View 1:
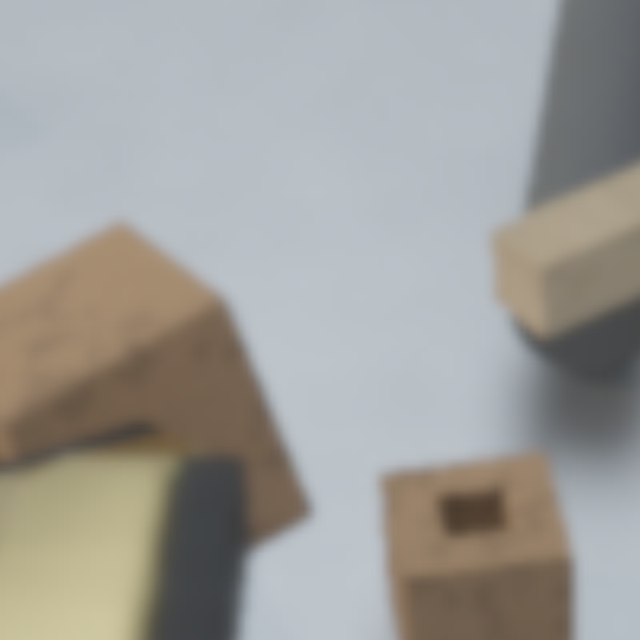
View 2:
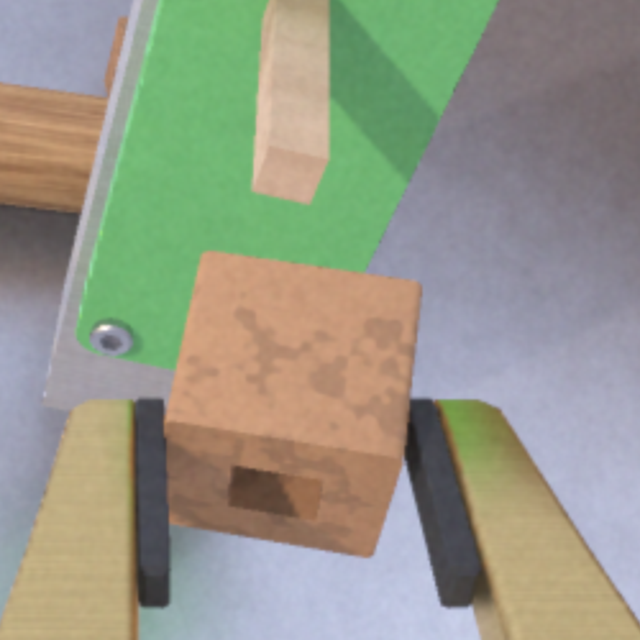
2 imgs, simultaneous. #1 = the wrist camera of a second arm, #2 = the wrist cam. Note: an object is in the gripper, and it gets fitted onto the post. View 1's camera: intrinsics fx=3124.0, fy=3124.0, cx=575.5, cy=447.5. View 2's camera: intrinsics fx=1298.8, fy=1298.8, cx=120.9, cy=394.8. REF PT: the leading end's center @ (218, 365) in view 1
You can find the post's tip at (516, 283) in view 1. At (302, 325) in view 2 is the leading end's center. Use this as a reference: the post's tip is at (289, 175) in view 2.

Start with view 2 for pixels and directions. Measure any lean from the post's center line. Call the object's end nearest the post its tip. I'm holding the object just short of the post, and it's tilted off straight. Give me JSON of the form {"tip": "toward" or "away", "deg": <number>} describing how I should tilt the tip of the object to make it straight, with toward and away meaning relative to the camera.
{"tip": "away", "deg": 9}
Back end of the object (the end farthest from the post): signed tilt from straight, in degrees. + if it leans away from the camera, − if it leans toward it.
9°
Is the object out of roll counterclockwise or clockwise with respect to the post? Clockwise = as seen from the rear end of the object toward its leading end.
Counterclockwise
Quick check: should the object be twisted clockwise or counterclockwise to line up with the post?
clockwise
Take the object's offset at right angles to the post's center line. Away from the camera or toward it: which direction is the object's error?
Toward the camera.
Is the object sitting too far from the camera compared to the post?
No
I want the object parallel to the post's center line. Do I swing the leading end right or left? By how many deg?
7° left
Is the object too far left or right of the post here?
right
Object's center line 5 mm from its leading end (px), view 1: (154, 401)
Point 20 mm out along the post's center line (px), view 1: (282, 387)
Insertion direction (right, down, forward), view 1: [0.80, -0.38, 0.47]
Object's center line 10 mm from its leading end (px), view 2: (285, 424)
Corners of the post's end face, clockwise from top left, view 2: (269, 145), (328, 159), (309, 204), (252, 191)
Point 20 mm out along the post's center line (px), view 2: (285, 317)
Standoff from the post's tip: 24.9 mm
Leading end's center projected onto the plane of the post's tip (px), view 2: (306, 143)
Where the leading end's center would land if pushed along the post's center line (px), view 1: (517, 235)
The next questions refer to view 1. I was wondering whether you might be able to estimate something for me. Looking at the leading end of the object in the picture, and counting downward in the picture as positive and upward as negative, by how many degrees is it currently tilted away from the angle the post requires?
-6°
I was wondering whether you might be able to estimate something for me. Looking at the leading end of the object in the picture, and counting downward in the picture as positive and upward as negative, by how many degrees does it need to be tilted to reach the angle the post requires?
+6°
